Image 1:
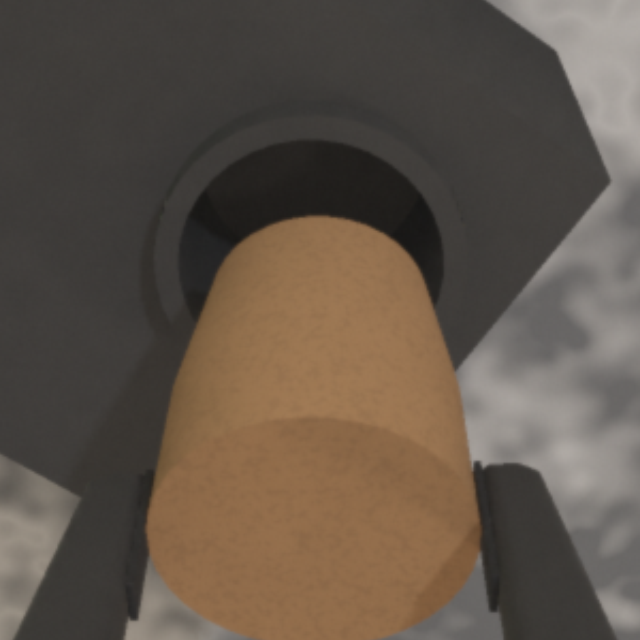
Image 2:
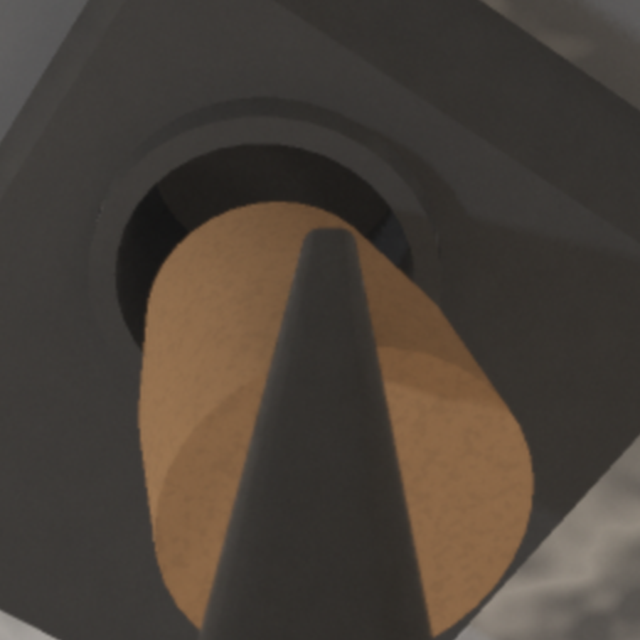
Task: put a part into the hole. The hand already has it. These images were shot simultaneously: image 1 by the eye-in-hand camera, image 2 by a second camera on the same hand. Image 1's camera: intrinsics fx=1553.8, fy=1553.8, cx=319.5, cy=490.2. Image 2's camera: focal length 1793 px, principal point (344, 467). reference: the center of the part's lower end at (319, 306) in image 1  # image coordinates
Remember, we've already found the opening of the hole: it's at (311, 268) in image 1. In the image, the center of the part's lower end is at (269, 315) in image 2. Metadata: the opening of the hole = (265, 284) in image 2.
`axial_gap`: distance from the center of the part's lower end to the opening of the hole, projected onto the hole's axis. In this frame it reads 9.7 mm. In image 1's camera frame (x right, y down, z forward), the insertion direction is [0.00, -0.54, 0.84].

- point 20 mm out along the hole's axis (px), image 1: (309, 338)
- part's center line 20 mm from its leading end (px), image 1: (316, 414)
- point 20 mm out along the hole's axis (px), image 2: (257, 369)
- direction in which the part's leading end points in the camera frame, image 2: [-0.21, -0.53, 0.82]
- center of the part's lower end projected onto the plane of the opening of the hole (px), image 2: (272, 275)
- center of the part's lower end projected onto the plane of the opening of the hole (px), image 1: (319, 274)

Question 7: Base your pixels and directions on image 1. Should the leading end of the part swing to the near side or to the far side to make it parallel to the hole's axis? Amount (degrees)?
13 degrees to the far side

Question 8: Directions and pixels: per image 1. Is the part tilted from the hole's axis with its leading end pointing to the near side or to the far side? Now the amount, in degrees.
13 degrees to the near side

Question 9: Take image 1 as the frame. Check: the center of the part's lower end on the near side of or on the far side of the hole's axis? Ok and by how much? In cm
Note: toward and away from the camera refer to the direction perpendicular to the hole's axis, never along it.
0.1 cm to the far side

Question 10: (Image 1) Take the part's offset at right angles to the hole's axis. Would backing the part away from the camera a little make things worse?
Yes

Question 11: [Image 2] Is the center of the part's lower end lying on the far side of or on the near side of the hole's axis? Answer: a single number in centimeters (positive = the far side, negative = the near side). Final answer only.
-0.1

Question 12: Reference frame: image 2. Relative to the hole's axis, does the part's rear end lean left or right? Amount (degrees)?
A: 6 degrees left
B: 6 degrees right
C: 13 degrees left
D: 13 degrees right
D

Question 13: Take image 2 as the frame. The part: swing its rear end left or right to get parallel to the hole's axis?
left
